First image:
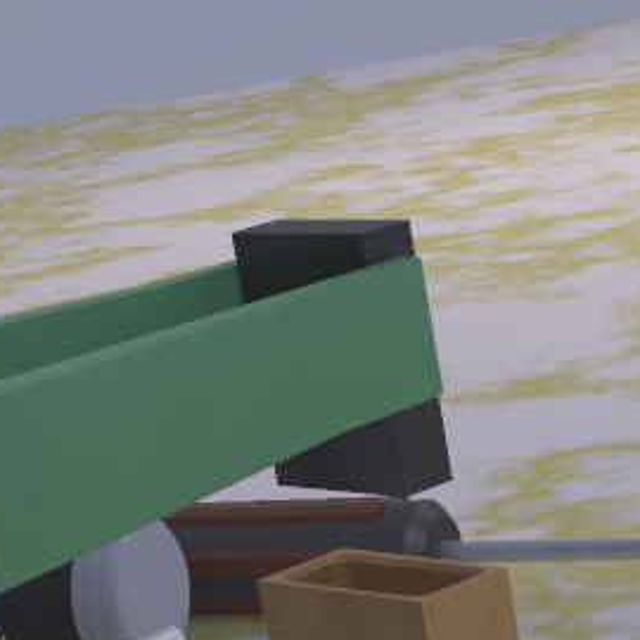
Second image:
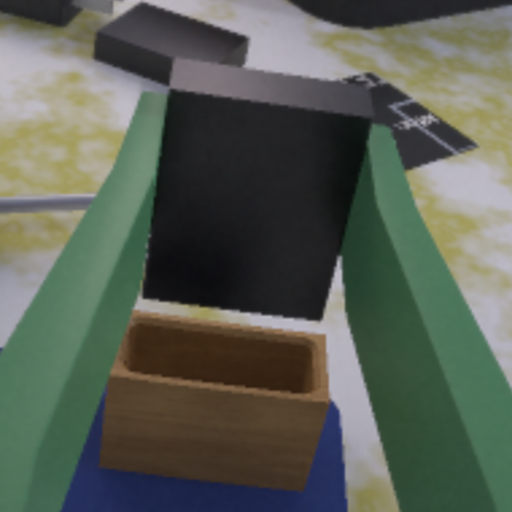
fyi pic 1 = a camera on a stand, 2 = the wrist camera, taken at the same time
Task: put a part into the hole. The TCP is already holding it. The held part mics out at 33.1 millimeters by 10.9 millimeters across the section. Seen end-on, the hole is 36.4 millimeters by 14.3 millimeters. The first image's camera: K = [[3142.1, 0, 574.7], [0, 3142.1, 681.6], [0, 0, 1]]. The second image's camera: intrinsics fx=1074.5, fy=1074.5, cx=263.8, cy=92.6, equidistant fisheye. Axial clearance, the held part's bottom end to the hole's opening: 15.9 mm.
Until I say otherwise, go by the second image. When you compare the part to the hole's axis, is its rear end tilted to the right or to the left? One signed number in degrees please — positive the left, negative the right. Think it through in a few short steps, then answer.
Leading end at (233, 291)
30 mm back along its center line: (259, 155)
If it were straight, that would be at (259, 155)
The difference has a component of 0.2 px to the left
At about 5.94 px/mm, that's 0.2 / 5.94 = 0.0 mm
Its rear end leans asin(0.0 / 30) = 0° that way
So: 0

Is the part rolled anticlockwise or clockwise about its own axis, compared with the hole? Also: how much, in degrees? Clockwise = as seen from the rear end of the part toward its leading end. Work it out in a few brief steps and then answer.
Across its leading end, its midline runs from (143, 279) to (321, 302)
Matched to the hole, that would run from (143, 279) to (321, 302)
So it's rolled about 0°
So: 0°
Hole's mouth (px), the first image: (380, 573)
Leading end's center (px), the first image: (363, 482)
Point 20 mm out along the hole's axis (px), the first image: (359, 458)
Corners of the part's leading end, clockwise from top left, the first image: (275, 485), (323, 468), (454, 479), (406, 497)
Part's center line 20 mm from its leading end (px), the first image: (343, 365)
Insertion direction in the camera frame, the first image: [0.15, 0.94, 0.29]
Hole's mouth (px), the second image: (221, 354)
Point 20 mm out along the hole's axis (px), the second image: (236, 275)
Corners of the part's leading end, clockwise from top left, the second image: (146, 261), (320, 284), (322, 322), (140, 298)
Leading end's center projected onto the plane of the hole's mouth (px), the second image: (220, 354)
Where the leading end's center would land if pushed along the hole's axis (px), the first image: (379, 573)
